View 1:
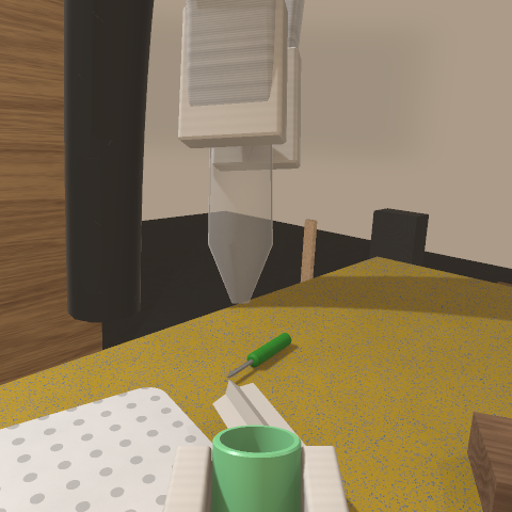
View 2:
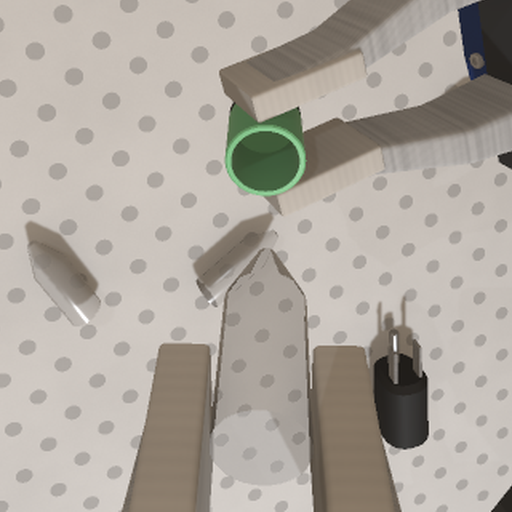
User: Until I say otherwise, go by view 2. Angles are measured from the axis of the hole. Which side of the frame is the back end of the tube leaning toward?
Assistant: Left
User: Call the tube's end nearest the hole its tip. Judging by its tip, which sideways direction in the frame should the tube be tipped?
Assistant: Left
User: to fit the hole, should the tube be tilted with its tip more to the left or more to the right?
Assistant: left
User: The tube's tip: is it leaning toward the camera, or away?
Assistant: toward
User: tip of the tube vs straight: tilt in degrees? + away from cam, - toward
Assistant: -2°
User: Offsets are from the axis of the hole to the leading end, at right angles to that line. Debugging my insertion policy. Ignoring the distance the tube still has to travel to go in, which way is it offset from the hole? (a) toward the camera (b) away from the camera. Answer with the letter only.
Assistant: b
